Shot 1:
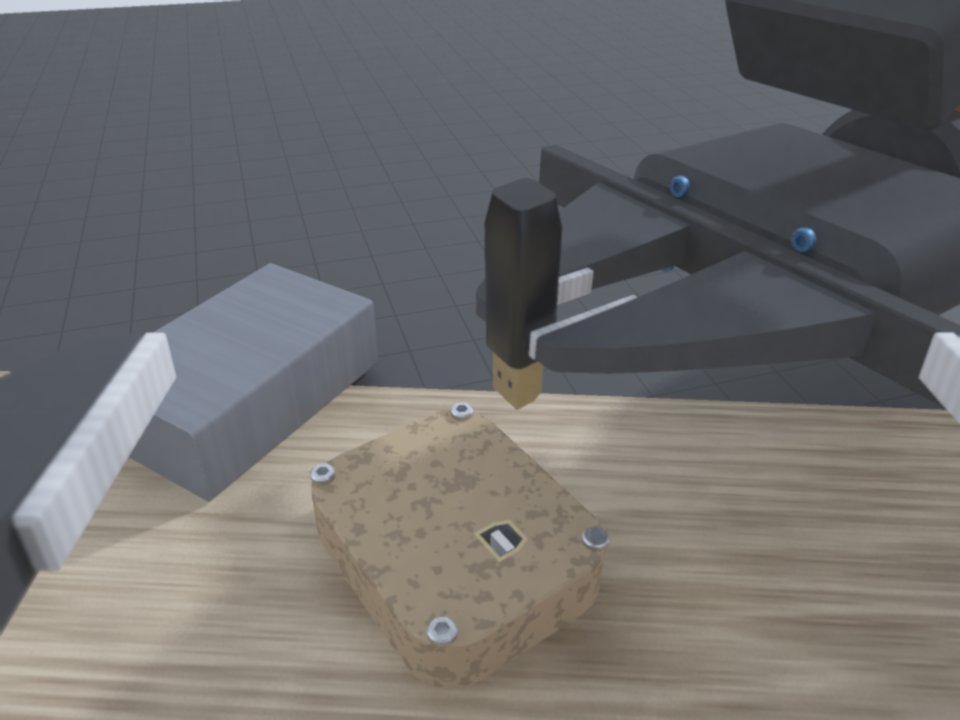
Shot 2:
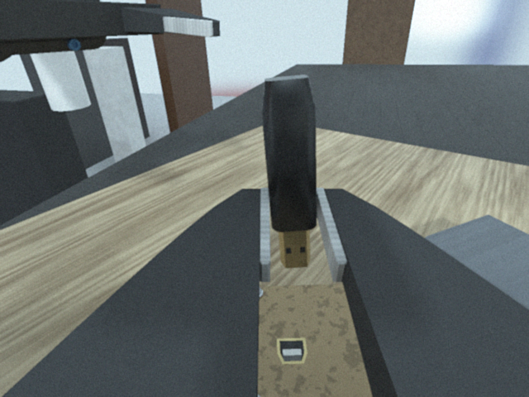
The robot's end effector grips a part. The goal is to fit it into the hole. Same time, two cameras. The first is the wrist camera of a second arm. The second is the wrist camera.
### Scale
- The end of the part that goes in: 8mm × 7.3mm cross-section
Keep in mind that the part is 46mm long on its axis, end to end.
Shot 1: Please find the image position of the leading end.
(519, 392)

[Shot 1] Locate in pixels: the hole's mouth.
(502, 538)

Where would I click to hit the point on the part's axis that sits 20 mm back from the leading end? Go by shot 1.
(520, 315)

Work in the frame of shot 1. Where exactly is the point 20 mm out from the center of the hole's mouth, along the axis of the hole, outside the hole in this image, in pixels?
(505, 478)

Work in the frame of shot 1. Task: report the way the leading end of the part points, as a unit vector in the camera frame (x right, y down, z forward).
[0.02, 0.74, 0.67]

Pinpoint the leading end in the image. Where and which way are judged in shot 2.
(295, 259)

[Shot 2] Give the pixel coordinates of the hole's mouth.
(292, 350)

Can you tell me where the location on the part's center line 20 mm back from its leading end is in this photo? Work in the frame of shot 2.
(291, 192)

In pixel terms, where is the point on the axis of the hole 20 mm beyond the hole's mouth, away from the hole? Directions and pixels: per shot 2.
(292, 311)

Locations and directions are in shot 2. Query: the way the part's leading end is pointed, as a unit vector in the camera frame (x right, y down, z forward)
[0.08, 0.90, 0.43]

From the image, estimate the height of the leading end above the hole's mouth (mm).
43.3

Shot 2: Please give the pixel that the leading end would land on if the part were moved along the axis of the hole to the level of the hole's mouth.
(292, 358)

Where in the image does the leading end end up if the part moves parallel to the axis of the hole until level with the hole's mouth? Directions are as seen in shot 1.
(511, 533)

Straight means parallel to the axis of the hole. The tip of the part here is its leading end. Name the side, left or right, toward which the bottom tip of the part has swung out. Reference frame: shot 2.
right

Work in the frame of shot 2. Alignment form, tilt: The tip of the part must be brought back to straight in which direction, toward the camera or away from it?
The tip must be brought back 3.8° away from the camera.

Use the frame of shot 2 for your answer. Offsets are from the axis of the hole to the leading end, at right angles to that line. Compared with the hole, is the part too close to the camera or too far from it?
Too close
